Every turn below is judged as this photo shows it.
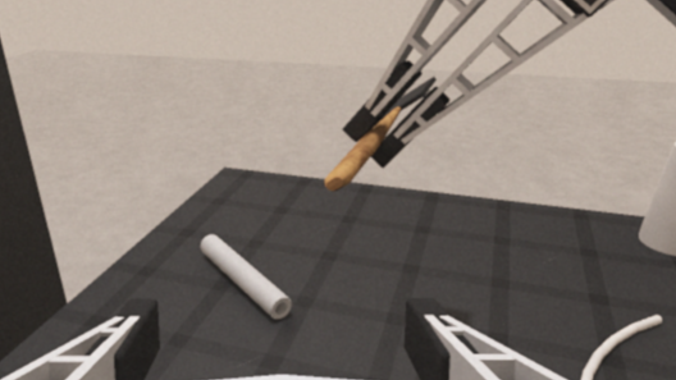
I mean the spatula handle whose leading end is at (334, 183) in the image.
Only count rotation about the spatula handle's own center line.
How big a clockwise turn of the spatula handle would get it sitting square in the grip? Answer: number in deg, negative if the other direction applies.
-15
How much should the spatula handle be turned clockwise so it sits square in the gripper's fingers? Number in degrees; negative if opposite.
-15
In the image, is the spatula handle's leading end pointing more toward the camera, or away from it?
toward
